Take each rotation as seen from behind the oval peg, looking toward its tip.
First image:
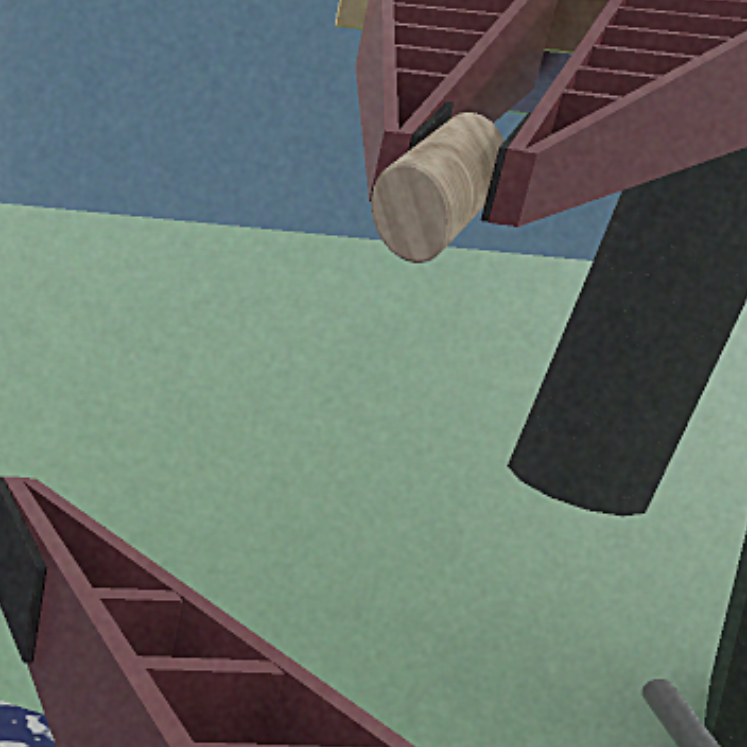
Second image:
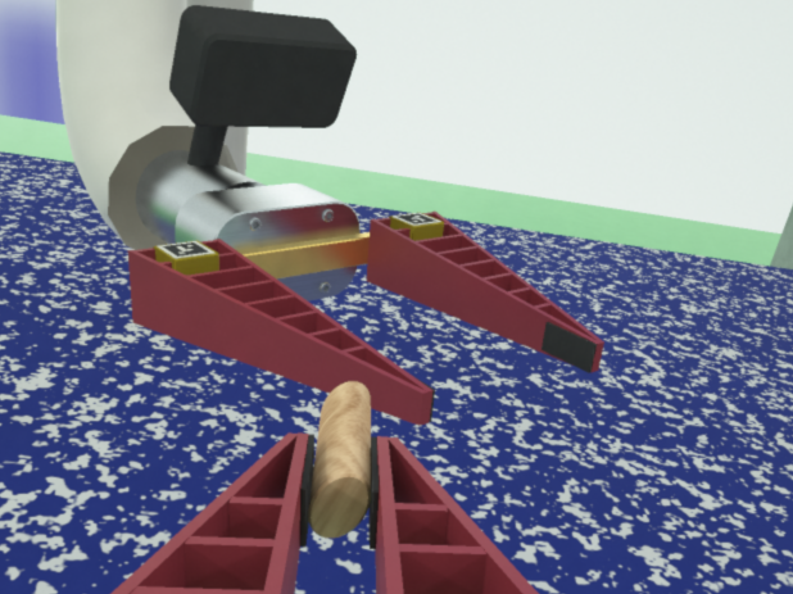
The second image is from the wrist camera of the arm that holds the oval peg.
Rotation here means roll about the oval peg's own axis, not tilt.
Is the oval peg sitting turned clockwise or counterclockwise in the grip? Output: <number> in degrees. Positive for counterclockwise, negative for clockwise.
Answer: -27
